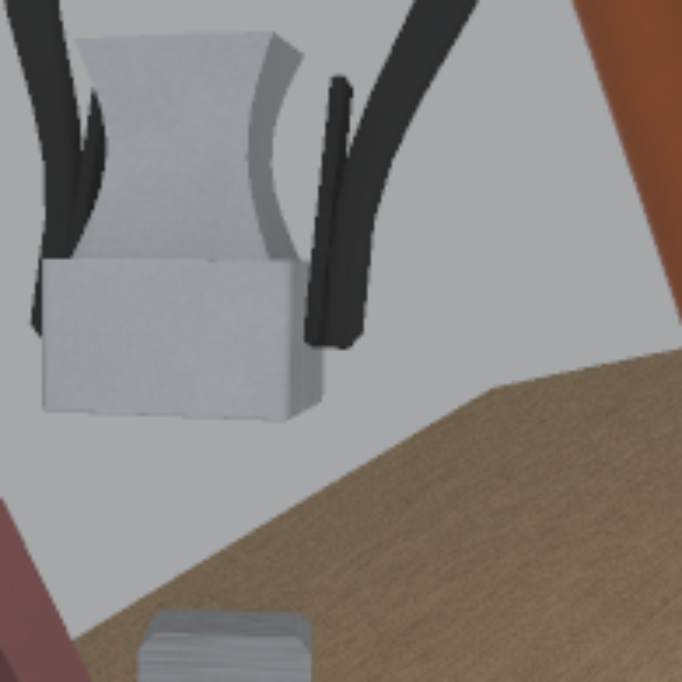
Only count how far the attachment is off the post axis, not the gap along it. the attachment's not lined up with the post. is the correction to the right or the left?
to the right

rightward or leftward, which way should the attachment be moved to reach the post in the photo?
rightward
